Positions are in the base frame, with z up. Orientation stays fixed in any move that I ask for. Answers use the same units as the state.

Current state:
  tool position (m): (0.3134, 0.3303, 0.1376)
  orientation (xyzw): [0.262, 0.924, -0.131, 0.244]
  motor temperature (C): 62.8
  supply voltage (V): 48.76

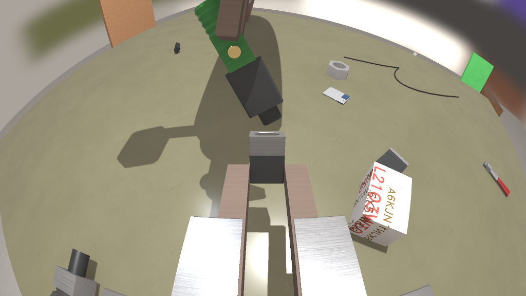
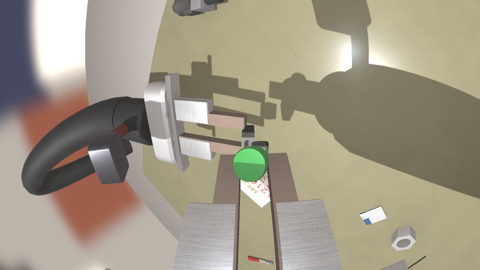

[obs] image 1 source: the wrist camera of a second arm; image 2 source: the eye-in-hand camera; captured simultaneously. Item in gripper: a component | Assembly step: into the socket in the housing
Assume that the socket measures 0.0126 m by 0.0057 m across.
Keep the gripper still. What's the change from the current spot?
(0.0000, 0.0000, 0.0000)
